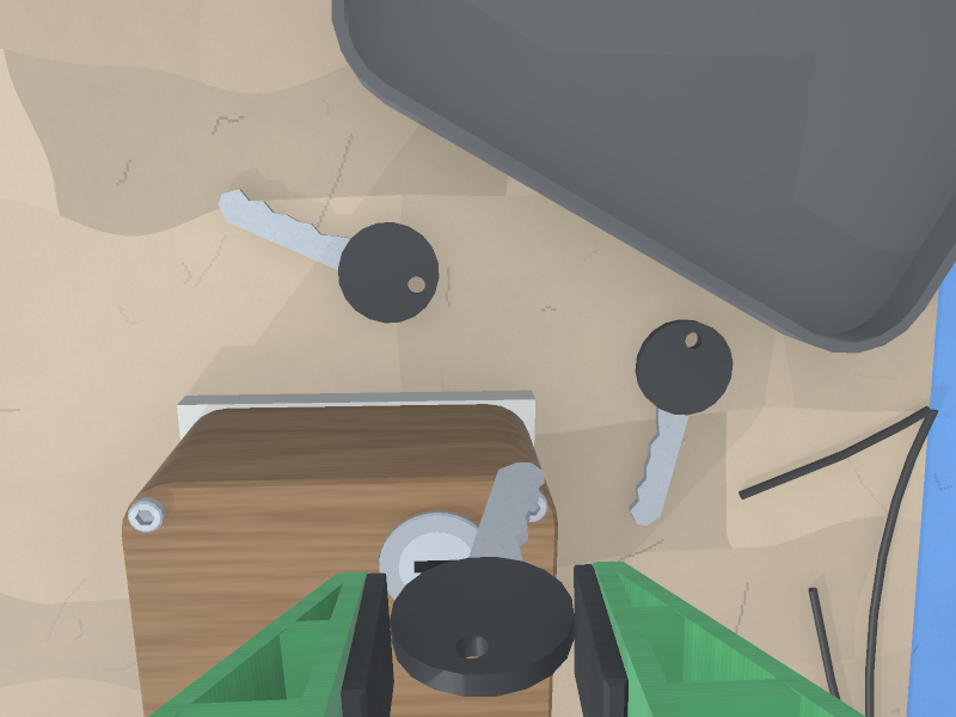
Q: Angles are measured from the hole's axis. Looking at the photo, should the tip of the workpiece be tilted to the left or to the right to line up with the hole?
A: To the left.

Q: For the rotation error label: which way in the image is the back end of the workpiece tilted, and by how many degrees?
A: Left, 15°

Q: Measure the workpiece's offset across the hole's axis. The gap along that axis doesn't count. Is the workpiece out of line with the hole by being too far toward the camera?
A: Yes

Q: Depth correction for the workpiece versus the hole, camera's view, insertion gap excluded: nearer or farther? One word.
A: farther

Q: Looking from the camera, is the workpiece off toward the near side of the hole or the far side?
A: Near side

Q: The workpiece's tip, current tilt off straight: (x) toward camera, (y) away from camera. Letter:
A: x

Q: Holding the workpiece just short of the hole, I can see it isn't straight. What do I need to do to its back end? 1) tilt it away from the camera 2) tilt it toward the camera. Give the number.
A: 2

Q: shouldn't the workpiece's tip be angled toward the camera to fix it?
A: no

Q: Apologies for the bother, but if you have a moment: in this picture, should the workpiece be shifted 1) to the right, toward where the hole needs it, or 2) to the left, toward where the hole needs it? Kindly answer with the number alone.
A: 2

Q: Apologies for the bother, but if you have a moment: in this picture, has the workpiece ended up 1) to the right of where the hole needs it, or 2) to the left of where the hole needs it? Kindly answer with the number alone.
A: 1

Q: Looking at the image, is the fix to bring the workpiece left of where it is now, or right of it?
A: The fix is to bring it left.
